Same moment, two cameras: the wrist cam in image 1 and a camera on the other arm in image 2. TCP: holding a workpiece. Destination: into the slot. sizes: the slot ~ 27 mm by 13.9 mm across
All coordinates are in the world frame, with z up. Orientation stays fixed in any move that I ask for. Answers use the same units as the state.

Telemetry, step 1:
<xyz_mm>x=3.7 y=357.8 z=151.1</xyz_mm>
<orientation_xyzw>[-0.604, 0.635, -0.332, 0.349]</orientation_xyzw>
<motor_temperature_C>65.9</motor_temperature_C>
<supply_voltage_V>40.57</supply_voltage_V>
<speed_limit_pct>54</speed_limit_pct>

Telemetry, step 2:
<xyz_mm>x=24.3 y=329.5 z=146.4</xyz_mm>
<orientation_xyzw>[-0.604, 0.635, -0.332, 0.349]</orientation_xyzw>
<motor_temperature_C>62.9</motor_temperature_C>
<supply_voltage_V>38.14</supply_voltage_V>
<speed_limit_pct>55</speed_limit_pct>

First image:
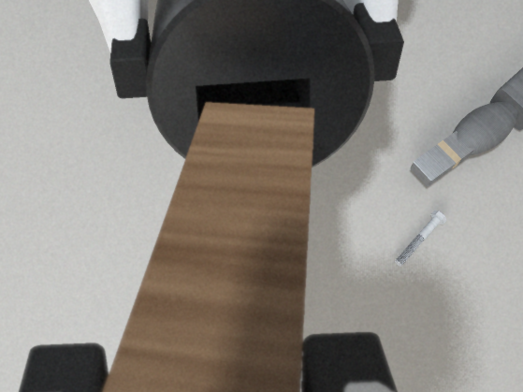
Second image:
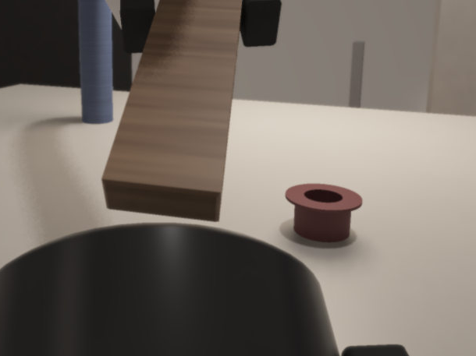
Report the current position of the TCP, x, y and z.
x=24.3 y=329.5 z=146.4

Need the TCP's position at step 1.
x=3.7 y=357.8 z=151.1
